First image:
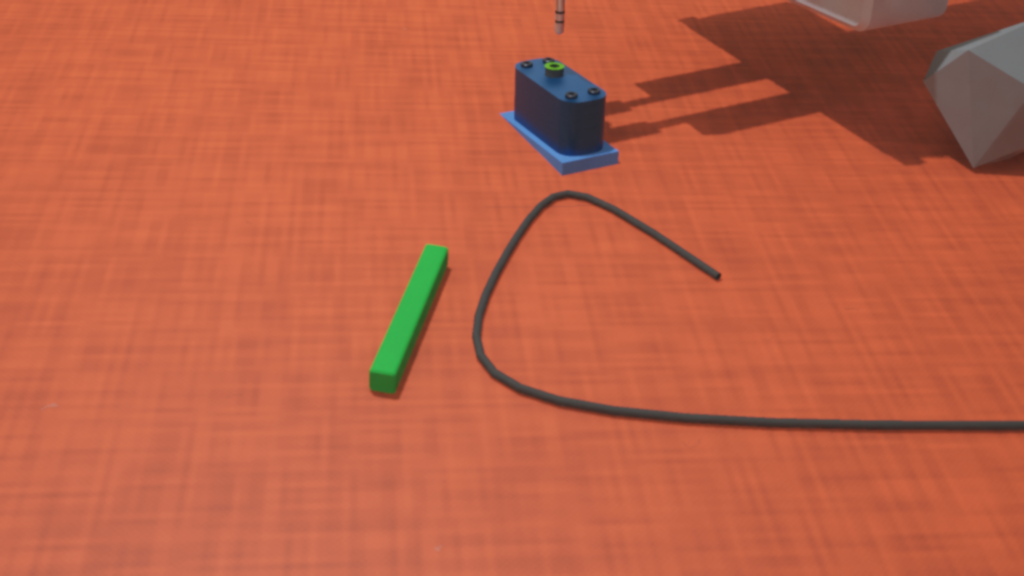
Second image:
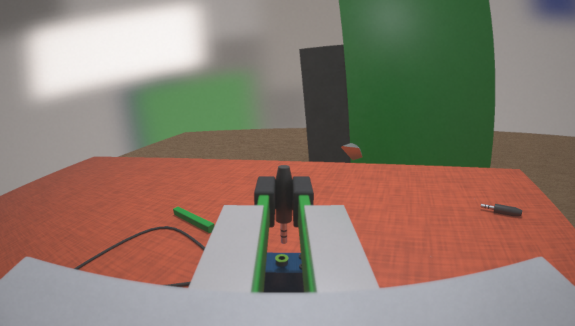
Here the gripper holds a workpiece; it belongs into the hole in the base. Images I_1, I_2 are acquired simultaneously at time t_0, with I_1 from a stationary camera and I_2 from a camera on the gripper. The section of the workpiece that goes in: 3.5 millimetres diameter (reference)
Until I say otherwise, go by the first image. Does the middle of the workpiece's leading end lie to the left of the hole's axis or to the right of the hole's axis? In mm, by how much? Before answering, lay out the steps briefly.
Leading end at [559, 33], hole at [554, 66]
Gap along the axis ≈ 11.9 mm
Pushed straight in, it lands at [557, 64]
Its miss has a component of 3.3 px to the right
Scale that way ≈ 2.71 px/mm
Offset = 3.3 / 2.71 = 1.2 mm
Final answer: Right, 1.2 mm

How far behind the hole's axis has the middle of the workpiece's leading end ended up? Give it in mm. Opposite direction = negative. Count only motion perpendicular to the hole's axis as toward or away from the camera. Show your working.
The first image: leading end at [559, 33], hole at [554, 66]
The second image: leading end at [283, 242], hole at [281, 258]
Let g be the gap along the axis, d the offset away from the first image's camera, and s the offset to the right in the first image
s ≈ 1.2 mm
In the first image it looks 11.9 mm out along the axis: 0.94 g + 0.35 d = 11.9
In the second image it looks 1.1 mm across the axis (right is positive): 0.85 d - 0.53 s = 1.1
Solving: g = 11.9 mm, d = 2.0 mm
Final answer: 2.0

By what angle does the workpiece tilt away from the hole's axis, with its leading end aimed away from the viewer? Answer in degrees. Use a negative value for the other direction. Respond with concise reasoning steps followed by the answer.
Leading end at [559, 33]
10 mm back along its center line: [560, 6]
If it were straight, that would be at [560, 6]
The difference has a component of 0.0 px away from the viewer
At about 0.88 px/mm, that's 0.0 / 0.88 = 0.0 mm
Its tail end leans asin(0.0 / 10) = 0° that way
Final answer: 0
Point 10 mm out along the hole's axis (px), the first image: [555, 39]
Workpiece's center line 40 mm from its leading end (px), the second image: [283, 171]
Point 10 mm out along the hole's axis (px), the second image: [281, 243]
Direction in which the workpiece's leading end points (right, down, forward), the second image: [0.00, 0.95, 0.31]
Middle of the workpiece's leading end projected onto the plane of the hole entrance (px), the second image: [283, 260]
